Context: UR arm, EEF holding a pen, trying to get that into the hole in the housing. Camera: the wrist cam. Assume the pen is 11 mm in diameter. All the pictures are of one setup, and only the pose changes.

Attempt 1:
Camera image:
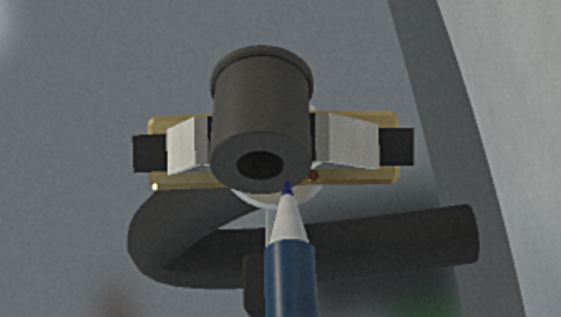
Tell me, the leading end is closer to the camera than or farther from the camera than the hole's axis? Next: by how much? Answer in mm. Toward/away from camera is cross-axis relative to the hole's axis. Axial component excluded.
1 mm farther
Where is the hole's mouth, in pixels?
(260, 165)

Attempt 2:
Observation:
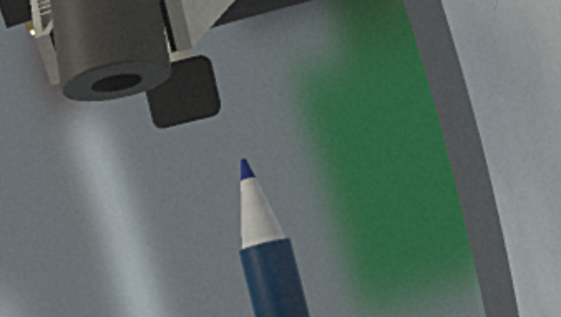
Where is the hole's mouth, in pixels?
(116, 83)

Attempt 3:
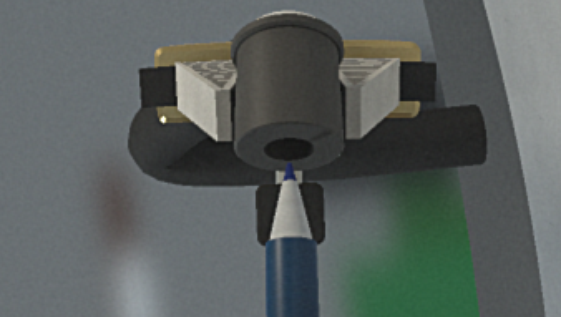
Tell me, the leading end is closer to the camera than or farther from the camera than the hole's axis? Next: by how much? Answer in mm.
0 mm
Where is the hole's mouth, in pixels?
(289, 149)

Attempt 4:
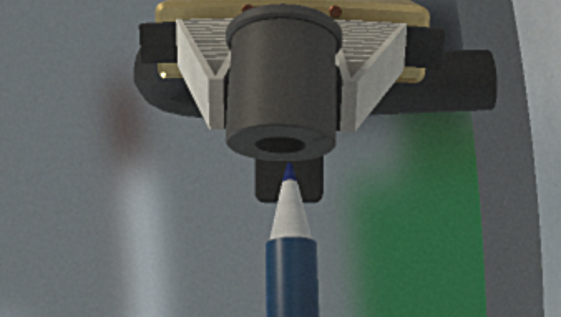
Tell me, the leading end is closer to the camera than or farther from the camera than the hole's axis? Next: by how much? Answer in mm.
1 mm farther
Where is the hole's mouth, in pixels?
(280, 145)

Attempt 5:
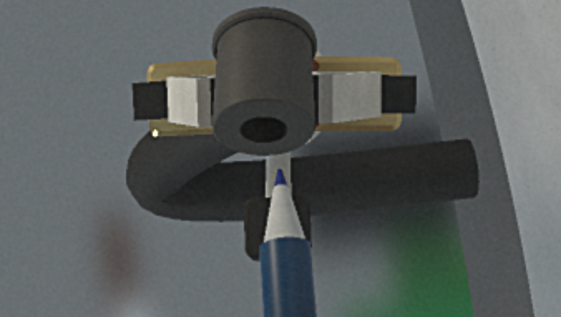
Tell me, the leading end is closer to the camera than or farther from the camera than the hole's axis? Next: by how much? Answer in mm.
1 mm closer
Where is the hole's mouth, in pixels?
(263, 130)

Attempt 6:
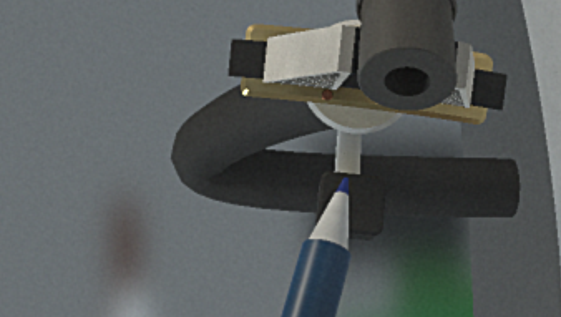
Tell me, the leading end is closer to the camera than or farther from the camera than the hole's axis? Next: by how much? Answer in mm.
4 mm farther
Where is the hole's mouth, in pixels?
(407, 81)

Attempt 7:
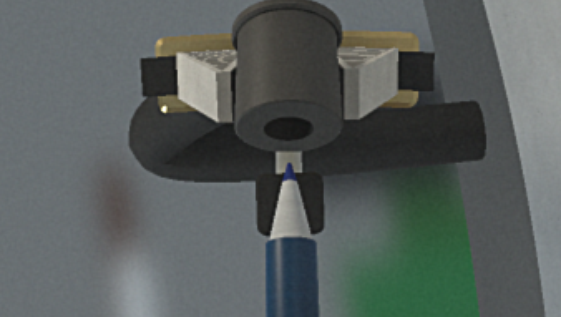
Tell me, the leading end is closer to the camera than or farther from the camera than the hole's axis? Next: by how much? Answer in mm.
0 mm
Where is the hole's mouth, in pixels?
(288, 129)
